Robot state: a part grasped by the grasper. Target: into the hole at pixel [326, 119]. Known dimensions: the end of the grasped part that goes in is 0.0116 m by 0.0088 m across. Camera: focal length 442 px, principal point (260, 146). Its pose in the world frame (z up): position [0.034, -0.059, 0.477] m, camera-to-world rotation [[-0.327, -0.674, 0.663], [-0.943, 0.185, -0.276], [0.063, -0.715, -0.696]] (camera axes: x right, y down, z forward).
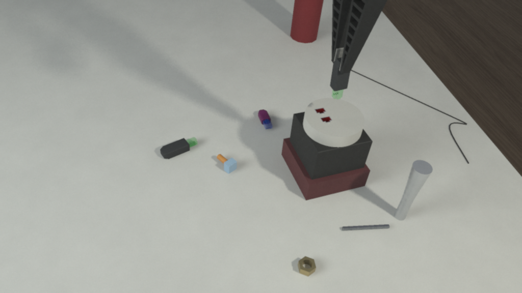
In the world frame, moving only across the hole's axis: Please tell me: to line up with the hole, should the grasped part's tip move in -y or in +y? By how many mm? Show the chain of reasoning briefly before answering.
Move right ≈ -7.1 mm, along [-0.55, -0.83, 0.00]
Move away from the camera ≈ -5.3 mm, along [0.83, -0.55, 0.00]
y: -7.1 × -0.83 + -5.3 × -0.55 = 8.8 mm
Answer: +y, 8.8 mm
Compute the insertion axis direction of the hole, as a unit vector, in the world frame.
[0.00, 0.00, -1.00]
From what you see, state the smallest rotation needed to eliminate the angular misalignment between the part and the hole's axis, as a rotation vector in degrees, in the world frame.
[3, 0, 0]
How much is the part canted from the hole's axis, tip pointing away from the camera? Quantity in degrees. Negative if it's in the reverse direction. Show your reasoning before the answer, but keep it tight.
If it were straight, the part would be seen about 54° from end-on
It's seen about 52° from end-on
Its top leans 54 - 52 = 2° towards the camera, so its tip points away from the camera
Answer: +2
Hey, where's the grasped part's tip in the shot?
(336, 96)
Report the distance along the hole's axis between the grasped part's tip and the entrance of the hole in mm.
35.2 mm
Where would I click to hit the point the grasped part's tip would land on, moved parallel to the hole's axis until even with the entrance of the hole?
(332, 117)
